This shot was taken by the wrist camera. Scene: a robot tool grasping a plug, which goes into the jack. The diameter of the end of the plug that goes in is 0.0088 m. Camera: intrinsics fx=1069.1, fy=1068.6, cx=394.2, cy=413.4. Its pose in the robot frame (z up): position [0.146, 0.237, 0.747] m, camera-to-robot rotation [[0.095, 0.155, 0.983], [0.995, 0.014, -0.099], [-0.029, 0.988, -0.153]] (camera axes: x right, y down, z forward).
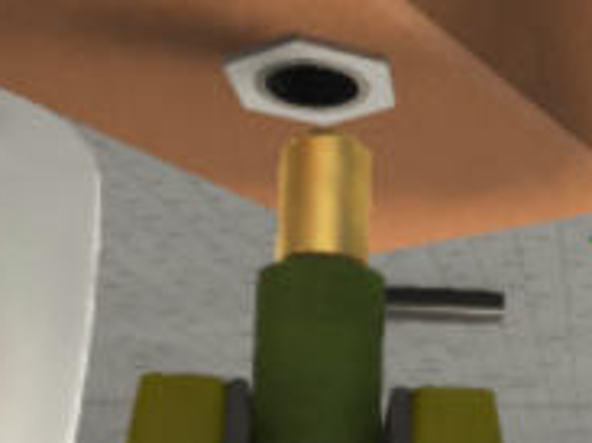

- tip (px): x=326, y=141
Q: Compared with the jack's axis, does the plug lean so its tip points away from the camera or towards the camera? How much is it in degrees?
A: away, 1°
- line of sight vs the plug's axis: 66°
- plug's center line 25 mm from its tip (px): x=317, y=391
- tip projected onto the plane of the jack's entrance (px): x=329, y=79
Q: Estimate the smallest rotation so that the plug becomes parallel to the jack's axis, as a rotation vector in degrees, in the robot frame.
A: [0, 1, 0]
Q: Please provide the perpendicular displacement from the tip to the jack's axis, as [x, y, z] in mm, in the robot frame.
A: [1.6, -2.0, 0.0]
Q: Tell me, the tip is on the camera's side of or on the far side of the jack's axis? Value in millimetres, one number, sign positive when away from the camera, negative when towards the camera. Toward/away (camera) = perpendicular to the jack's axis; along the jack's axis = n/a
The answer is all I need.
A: -2.0
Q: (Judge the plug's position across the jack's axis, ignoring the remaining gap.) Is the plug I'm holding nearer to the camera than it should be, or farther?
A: It's nearer than it should be.
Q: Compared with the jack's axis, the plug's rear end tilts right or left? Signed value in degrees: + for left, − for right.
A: 0
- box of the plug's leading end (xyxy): [295, 128, 358, 154]
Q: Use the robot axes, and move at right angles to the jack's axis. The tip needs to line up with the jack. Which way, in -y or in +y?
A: -y
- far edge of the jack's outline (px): x=311, y=107
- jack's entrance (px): x=312, y=86
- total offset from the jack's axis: 2.6 mm
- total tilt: 1°
